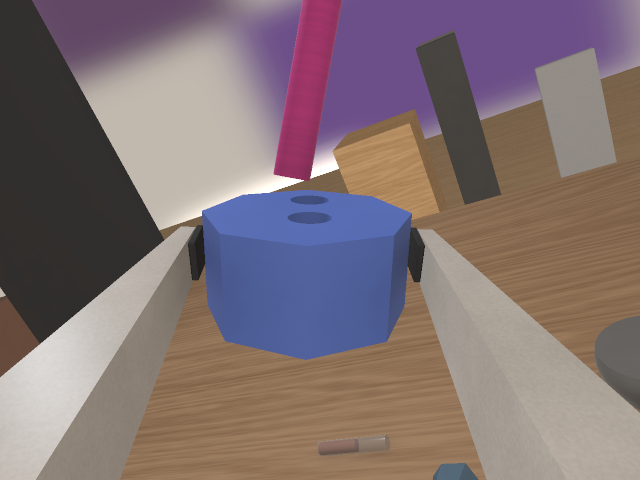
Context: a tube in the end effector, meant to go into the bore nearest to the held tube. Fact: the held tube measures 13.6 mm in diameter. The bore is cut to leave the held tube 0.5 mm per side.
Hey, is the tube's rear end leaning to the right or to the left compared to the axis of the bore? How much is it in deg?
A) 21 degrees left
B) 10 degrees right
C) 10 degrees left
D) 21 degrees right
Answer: B
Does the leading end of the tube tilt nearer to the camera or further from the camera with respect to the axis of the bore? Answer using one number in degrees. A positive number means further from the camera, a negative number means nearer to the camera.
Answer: -10
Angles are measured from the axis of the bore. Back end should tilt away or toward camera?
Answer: toward
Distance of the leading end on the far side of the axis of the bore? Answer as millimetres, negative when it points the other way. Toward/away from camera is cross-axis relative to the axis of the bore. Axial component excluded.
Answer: -1.9
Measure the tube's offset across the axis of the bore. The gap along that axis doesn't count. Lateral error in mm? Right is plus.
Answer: -6.7 mm
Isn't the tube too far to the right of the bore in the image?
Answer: No
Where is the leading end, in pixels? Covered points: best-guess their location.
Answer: x=291, y=177
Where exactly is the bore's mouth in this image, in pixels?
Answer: x=309, y=199
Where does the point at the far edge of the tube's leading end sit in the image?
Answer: x=291, y=177
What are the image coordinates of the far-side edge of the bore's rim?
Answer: x=309, y=195
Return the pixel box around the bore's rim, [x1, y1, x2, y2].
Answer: [290, 195, 328, 204]
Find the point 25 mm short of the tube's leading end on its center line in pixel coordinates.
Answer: x=303, y=108
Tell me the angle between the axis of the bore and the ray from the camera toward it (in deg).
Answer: 77
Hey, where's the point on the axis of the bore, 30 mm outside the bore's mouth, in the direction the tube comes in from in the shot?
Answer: x=310, y=117
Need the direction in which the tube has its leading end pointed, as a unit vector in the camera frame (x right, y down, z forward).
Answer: [-0.18, 0.98, 0.13]
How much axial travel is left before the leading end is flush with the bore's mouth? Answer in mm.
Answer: 8.6 mm
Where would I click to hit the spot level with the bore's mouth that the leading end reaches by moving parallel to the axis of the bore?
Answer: x=291, y=200
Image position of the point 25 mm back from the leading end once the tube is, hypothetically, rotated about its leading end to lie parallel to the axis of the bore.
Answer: x=291, y=106
